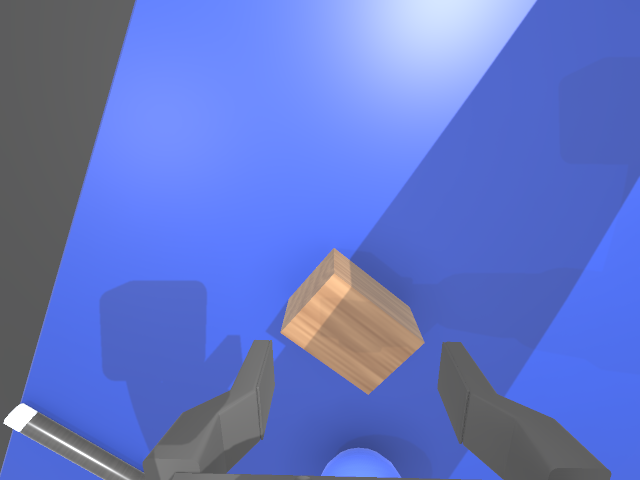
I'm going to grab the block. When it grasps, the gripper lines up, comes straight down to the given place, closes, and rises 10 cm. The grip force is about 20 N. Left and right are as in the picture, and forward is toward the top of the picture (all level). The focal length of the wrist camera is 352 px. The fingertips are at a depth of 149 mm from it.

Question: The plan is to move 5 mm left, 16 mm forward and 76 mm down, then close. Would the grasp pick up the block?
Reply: No.

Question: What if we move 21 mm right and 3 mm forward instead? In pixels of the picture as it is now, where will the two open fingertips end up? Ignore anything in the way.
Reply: [323, 358] and [491, 360]

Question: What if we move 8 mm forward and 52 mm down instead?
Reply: [288, 290] and [414, 291]
